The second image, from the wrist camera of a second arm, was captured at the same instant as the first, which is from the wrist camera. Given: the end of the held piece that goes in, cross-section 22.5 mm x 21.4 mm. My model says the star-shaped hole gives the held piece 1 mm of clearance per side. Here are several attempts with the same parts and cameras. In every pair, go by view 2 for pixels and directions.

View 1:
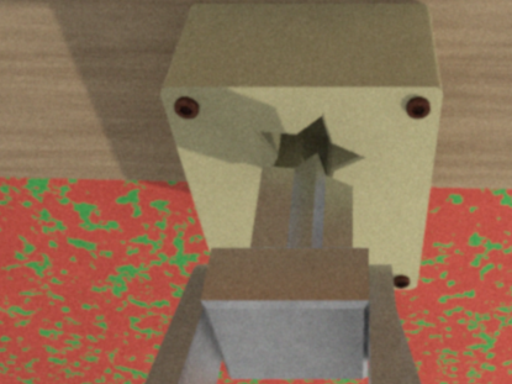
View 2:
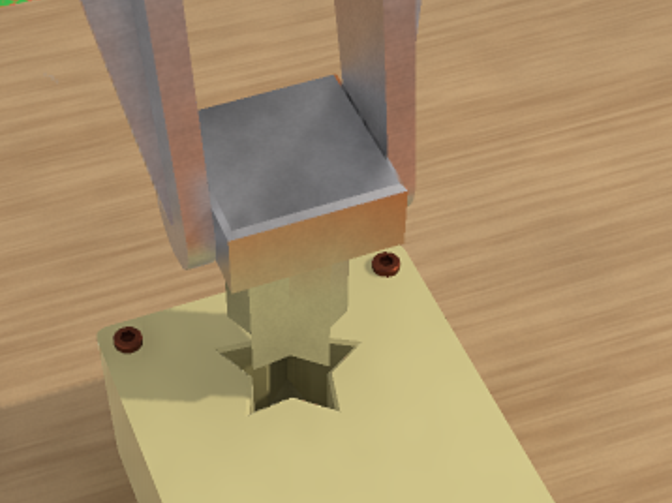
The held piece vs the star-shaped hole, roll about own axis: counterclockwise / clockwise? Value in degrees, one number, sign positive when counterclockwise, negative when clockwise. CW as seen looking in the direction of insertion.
0
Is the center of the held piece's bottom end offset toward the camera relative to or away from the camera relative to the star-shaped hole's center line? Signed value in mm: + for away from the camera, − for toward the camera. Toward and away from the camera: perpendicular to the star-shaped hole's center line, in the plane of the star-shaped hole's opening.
0
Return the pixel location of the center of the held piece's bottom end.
(288, 328)
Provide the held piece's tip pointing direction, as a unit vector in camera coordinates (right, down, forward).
[0.01, 0.57, 0.82]

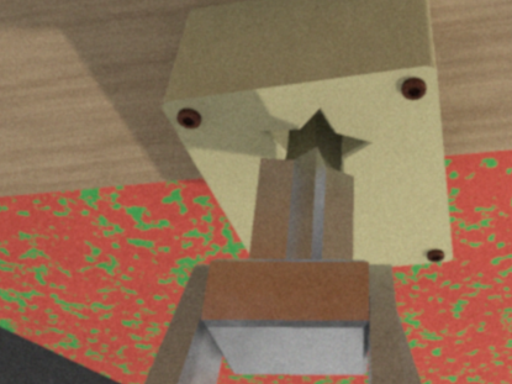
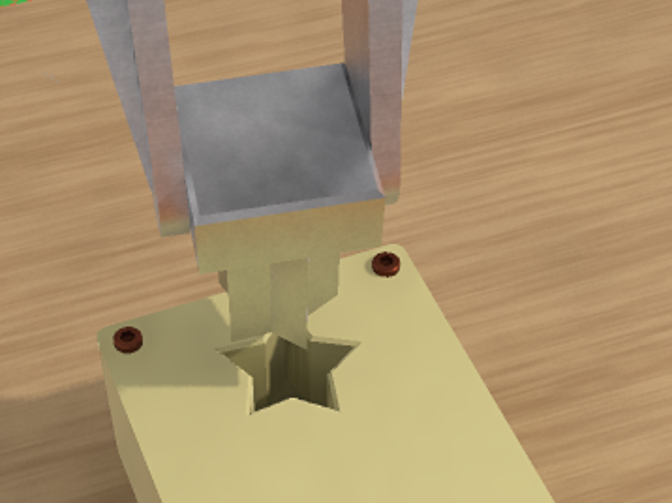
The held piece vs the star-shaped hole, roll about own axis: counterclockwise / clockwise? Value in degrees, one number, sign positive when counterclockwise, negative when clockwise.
-10
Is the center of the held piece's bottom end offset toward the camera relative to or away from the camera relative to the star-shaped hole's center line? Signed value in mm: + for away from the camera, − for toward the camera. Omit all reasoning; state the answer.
4
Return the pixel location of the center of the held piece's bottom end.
(275, 304)
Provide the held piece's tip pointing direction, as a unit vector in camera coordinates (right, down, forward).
[0.00, 0.51, 0.86]

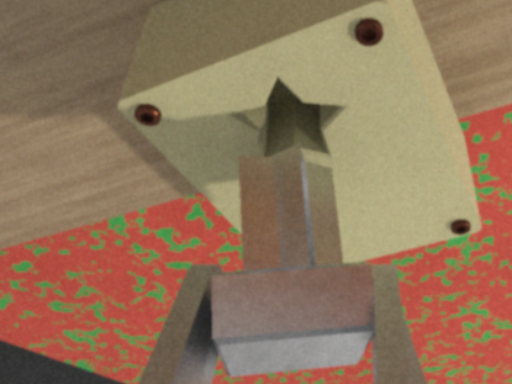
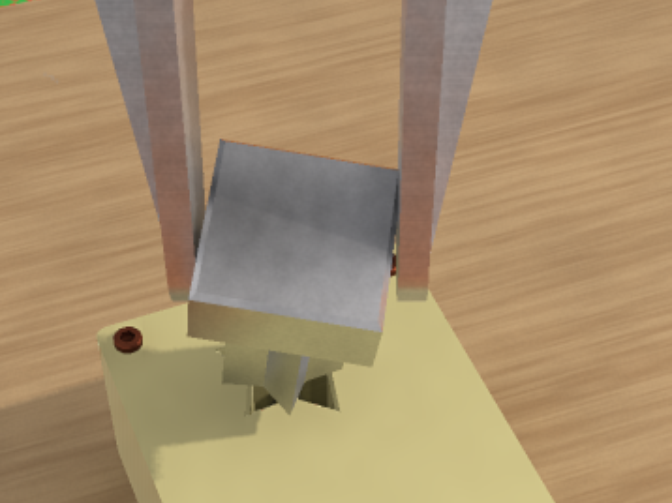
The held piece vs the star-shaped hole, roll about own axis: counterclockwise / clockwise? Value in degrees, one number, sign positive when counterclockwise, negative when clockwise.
-29
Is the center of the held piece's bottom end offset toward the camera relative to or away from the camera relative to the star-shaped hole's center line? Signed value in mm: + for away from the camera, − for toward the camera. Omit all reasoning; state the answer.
-6
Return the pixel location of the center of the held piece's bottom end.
(279, 358)
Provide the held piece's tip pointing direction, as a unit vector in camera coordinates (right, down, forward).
[-0.08, 0.38, 0.92]

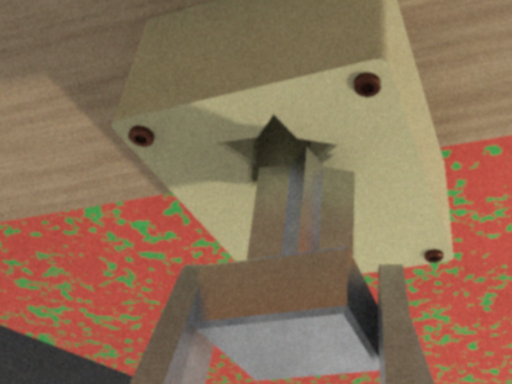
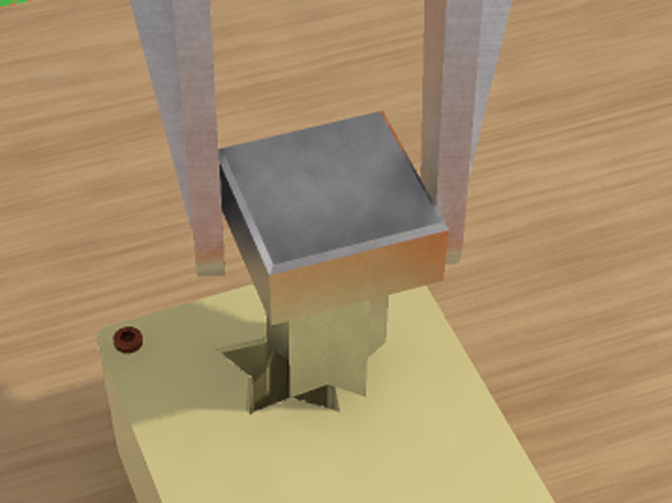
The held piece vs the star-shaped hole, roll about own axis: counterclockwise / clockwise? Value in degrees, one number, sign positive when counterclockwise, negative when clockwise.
-3
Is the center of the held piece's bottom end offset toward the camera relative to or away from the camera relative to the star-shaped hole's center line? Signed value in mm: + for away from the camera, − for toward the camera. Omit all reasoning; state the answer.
-2
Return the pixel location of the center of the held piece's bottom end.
(326, 357)
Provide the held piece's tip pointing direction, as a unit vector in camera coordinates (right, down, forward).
[0.01, 0.57, 0.82]
